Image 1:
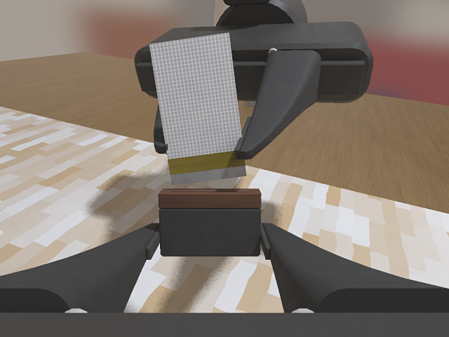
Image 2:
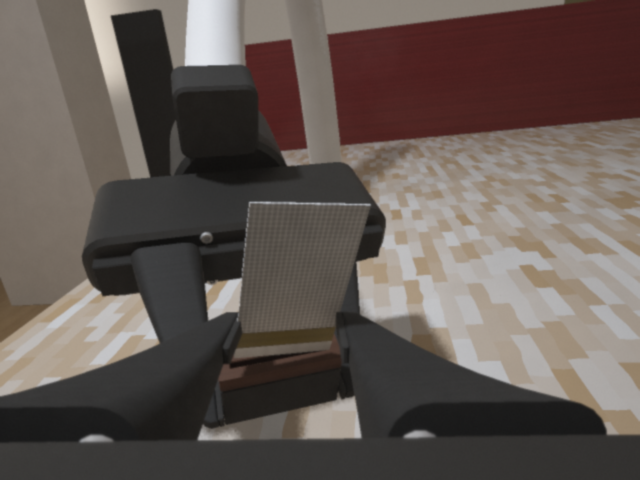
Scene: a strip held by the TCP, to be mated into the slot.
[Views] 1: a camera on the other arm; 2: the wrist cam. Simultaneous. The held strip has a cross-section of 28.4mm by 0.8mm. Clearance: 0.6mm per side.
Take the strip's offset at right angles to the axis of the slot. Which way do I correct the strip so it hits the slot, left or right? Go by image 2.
left
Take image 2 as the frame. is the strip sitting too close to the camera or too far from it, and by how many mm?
too close to the camera, 1.8 mm
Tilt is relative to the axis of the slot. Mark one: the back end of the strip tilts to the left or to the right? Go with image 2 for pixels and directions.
right
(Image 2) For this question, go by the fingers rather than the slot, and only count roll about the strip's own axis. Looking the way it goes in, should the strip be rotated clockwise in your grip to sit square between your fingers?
Yes
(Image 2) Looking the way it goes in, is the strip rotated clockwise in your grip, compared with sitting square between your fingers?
No
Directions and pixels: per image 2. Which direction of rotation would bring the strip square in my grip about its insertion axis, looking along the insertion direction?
Clockwise
